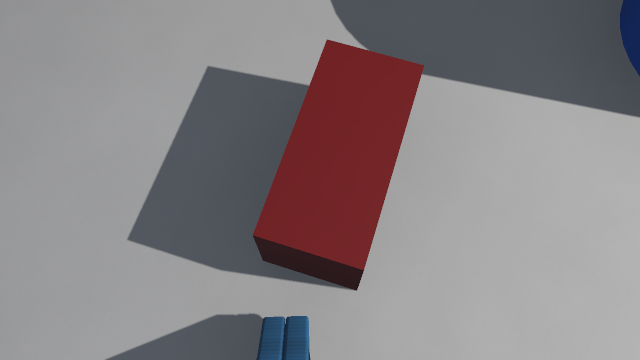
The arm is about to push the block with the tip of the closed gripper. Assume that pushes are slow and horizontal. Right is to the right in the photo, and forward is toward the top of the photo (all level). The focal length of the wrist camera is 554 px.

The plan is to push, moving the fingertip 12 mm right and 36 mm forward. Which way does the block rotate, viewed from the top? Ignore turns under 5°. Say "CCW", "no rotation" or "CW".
no rotation

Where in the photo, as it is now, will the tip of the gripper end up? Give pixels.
(322, 231)

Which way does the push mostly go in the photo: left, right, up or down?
up

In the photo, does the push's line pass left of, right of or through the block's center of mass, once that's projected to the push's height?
Through it
